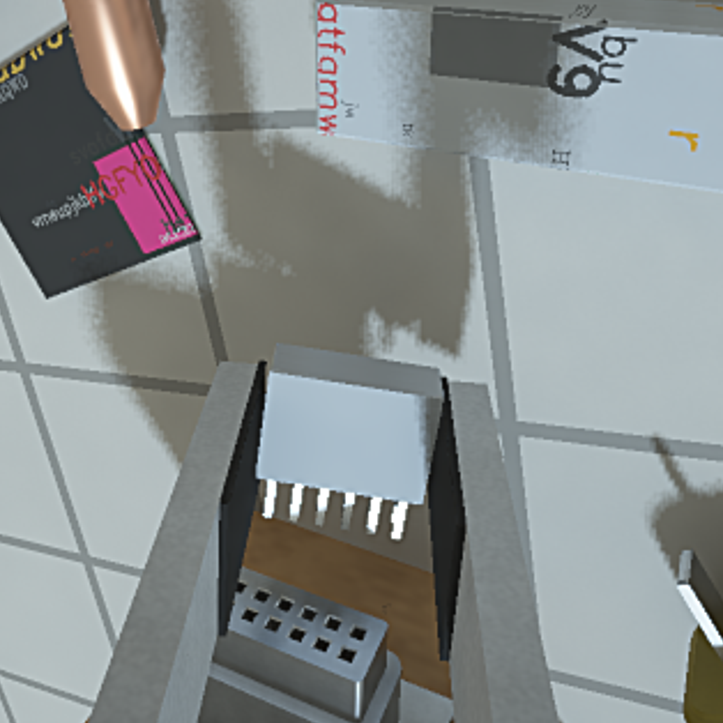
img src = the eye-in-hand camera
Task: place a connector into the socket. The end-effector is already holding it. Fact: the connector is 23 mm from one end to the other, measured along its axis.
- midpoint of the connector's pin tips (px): (332, 516)
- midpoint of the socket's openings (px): (290, 618)
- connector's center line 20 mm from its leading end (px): (353, 389)
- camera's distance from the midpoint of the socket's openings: 13.0 cm
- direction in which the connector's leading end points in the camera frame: [-0.12, 0.94, 0.33]
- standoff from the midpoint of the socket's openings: 7.6 mm
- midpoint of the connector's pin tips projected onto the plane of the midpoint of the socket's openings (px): (332, 557)
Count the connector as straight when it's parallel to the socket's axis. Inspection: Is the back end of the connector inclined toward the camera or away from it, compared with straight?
The back end is inclined 7° away from the camera.
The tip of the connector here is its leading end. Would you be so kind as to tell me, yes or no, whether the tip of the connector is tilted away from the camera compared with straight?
No
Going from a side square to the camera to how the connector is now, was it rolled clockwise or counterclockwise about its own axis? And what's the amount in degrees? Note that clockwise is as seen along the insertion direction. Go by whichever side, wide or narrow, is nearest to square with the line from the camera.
counterclockwise, 3°
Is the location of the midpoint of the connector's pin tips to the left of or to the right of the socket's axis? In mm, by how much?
right, 5.7 mm
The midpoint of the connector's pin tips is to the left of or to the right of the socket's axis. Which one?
right
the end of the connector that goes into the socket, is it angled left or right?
left
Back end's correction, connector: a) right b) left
b
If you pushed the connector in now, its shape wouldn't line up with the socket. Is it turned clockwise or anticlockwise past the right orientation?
It's turned anticlockwise past it.
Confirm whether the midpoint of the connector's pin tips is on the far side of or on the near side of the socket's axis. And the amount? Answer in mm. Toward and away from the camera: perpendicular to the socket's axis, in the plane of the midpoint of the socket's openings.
far side, 10.3 mm
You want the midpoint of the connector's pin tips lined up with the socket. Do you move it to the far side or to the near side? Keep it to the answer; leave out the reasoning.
near side
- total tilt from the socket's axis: 11°
